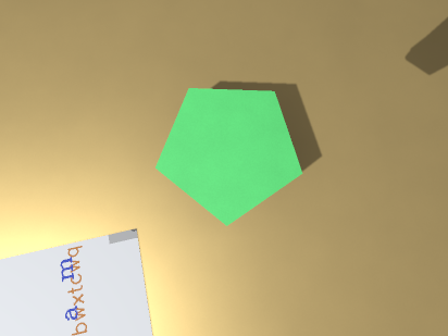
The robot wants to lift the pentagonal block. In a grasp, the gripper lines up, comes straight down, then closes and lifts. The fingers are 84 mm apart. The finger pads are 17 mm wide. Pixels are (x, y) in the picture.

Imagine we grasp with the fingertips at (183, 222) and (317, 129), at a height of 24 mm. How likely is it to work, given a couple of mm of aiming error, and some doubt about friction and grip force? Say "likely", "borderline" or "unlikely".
unlikely
